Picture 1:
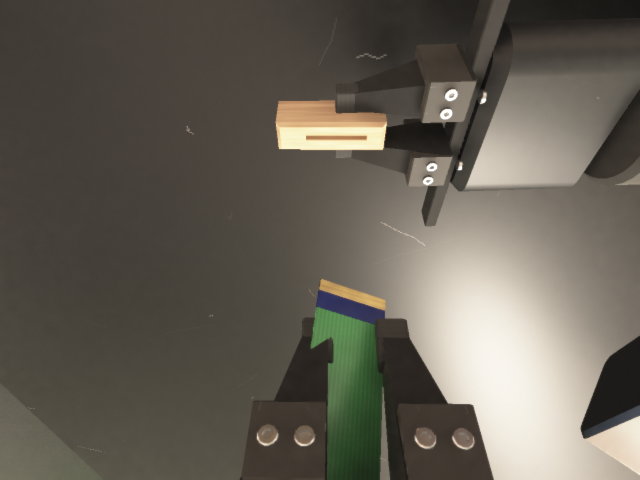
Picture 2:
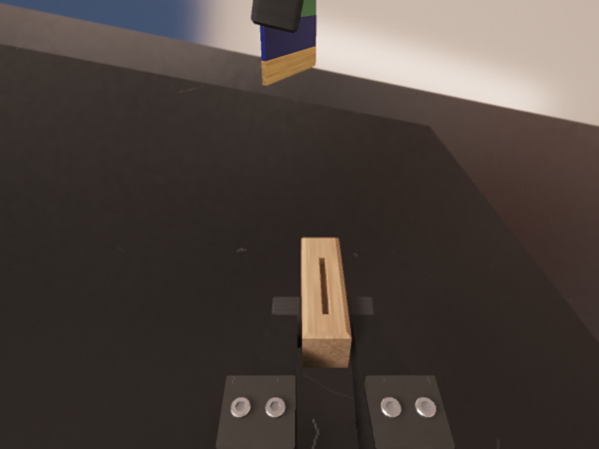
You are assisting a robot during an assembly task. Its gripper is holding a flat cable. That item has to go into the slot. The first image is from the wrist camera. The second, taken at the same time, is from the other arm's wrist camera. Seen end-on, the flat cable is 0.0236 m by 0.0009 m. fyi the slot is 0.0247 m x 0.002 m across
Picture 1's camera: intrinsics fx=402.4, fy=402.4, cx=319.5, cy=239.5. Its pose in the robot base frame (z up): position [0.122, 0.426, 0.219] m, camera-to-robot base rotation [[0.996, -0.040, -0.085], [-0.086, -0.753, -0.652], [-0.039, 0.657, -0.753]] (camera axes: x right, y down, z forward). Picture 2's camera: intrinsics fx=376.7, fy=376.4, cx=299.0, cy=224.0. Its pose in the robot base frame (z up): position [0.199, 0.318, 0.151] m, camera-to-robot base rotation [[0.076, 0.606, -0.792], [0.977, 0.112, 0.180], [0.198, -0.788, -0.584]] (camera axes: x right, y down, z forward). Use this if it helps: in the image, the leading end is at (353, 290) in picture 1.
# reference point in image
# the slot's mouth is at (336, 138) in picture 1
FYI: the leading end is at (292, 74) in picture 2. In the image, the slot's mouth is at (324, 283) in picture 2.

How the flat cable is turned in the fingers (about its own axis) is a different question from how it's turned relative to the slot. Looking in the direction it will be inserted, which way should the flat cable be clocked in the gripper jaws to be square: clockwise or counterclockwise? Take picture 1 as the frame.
Counterclockwise
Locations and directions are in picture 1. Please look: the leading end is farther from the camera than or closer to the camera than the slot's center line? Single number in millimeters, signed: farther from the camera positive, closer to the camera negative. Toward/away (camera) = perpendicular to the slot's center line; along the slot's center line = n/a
9.5
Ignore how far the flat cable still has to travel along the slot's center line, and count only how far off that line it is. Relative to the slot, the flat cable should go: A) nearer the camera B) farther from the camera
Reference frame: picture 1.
A
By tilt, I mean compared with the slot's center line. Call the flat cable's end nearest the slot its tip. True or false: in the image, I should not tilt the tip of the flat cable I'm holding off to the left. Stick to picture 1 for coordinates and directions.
False
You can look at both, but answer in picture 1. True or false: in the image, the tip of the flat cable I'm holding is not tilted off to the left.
True
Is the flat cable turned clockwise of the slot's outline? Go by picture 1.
Yes.
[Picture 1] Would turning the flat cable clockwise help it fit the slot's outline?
No.
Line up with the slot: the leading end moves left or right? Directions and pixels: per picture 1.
Left
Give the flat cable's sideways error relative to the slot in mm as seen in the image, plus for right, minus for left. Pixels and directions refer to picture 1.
+5.1 mm
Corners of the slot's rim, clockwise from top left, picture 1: (306, 136), (366, 136), (366, 140), (306, 140)
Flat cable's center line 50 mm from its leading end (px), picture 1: (338, 461)
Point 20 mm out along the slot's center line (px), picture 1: (336, 171)
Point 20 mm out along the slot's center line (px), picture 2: (326, 234)
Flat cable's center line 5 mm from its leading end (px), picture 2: (292, 46)
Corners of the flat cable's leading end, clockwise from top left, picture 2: (263, 84), (312, 65), (315, 65), (267, 85)
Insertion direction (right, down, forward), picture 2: [0.00, 0.79, 0.61]
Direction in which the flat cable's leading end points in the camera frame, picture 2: [0.00, 0.85, 0.52]
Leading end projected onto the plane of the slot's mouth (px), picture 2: (294, 296)
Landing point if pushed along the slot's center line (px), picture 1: (348, 155)
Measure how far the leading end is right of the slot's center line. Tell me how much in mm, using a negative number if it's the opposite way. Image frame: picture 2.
-9.1
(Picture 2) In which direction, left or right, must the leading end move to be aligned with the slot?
Right
